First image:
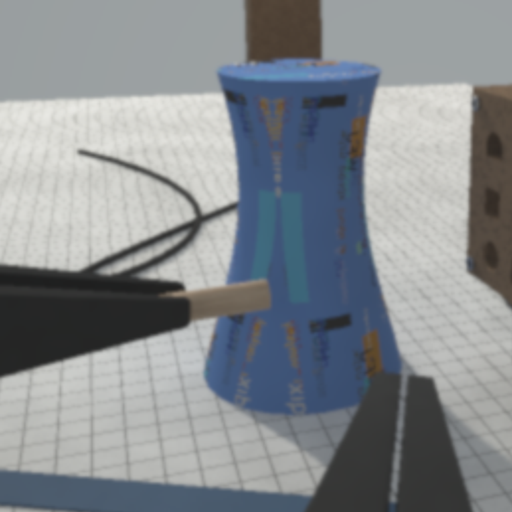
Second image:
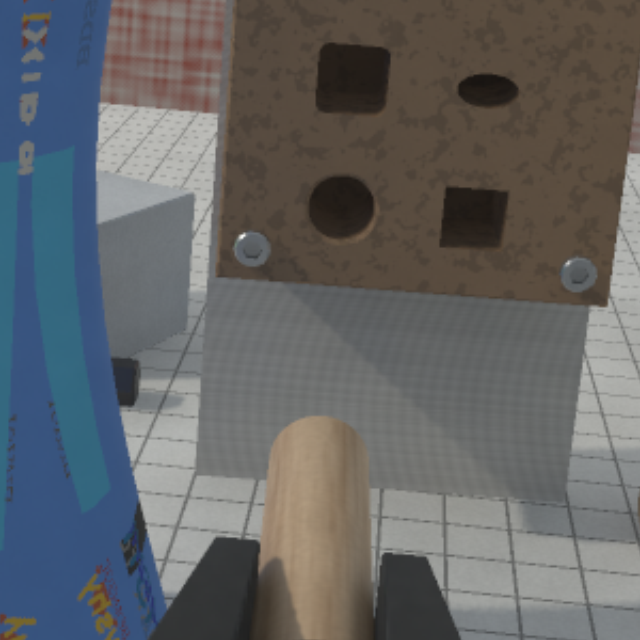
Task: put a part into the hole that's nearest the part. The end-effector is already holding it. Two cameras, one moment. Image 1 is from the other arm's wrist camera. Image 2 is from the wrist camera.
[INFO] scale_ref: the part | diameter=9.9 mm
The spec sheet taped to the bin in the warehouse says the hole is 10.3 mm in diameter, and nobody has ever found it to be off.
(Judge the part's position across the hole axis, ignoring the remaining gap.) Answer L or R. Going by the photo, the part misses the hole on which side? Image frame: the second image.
L

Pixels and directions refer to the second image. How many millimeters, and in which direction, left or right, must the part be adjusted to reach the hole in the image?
2.9 mm, right

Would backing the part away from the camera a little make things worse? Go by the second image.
Yes

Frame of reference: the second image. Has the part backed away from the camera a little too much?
Yes

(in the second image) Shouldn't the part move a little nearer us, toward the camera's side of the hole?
Yes
